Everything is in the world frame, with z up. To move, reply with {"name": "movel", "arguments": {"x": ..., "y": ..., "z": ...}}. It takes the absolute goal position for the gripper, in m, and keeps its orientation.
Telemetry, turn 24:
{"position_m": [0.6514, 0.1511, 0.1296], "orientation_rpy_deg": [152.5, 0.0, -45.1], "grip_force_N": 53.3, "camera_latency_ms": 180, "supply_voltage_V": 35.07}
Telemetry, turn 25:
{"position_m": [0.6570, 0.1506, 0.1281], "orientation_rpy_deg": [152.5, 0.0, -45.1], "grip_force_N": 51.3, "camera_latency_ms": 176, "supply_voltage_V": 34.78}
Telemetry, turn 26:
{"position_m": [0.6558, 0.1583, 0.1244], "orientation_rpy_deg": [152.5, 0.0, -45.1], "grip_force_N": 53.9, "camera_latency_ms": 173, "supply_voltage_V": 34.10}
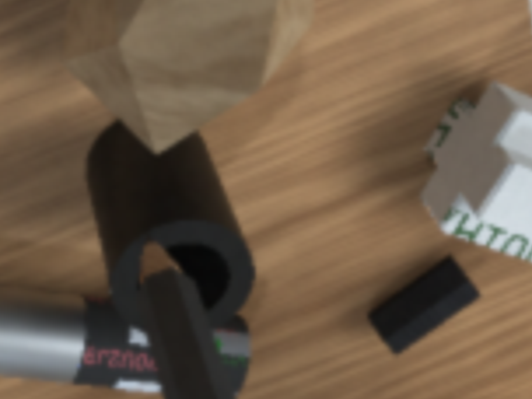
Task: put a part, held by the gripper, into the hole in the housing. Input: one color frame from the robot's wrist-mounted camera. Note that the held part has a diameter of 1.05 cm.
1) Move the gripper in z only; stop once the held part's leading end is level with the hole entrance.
{"name": "movel", "arguments": {"x": 0.6558, "y": 0.1583, "z": 0.1242}}
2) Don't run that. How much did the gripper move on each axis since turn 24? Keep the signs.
[0.0044, 0.0072, -0.0052]
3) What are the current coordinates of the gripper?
[0.6558, 0.1583, 0.1244]
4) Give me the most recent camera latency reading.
173 ms
